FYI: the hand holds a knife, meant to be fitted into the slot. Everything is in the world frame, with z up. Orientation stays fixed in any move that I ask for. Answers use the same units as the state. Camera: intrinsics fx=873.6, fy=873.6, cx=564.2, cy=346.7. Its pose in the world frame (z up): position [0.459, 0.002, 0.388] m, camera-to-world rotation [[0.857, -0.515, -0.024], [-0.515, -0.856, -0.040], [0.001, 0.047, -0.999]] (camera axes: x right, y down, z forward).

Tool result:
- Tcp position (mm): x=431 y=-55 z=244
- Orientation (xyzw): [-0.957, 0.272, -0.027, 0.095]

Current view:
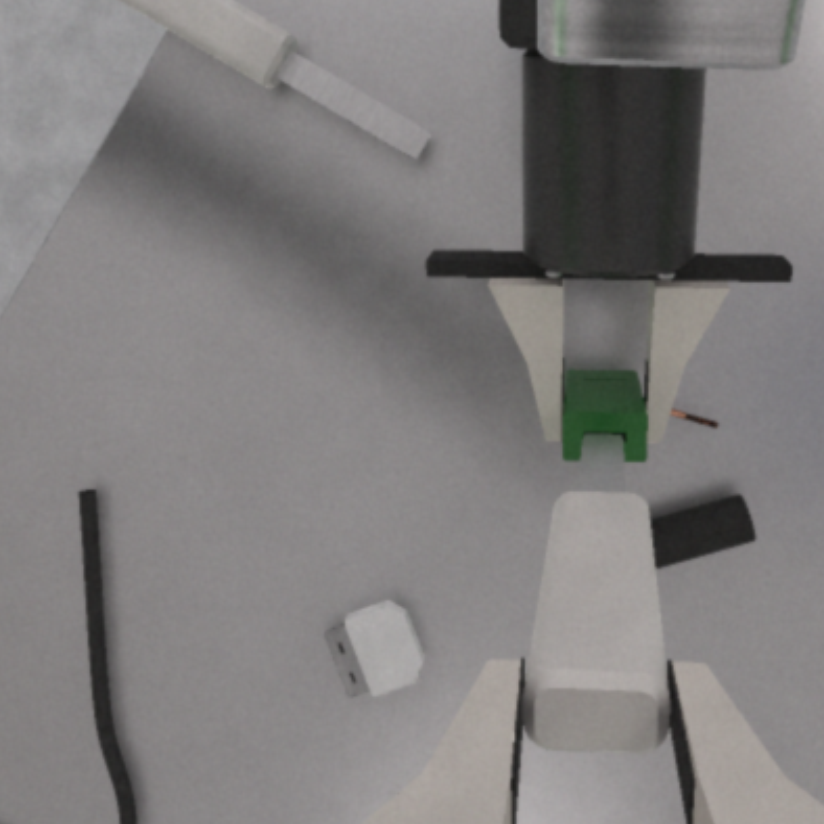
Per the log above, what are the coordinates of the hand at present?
x=431 y=-55 z=244
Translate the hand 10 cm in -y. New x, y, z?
x=431 y=-155 z=244
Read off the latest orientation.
[-0.957, 0.272, -0.027, 0.095]
